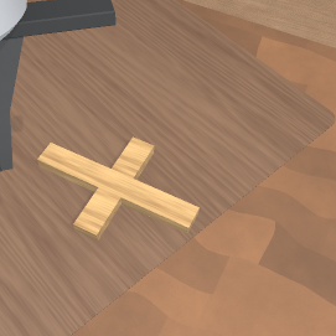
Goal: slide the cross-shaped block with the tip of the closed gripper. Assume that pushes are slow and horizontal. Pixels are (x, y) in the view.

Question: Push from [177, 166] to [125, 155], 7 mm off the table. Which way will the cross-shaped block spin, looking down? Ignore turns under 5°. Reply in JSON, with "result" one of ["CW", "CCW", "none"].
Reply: {"result": "CCW"}

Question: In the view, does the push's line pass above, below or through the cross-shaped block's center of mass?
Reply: Above it

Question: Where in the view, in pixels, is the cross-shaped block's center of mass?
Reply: [116, 186]

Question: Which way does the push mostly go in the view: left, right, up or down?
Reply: left
